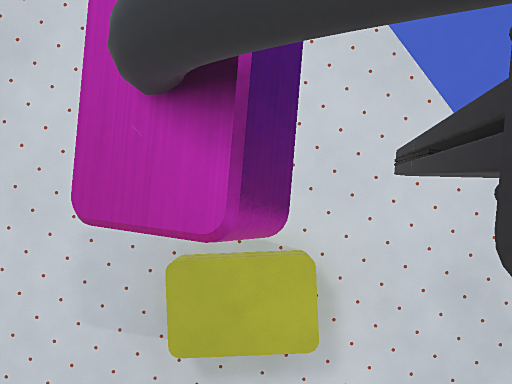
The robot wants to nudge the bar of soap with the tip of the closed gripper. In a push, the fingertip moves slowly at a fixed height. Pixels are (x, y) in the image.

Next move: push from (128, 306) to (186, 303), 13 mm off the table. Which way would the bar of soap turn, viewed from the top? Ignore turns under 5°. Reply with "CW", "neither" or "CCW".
neither
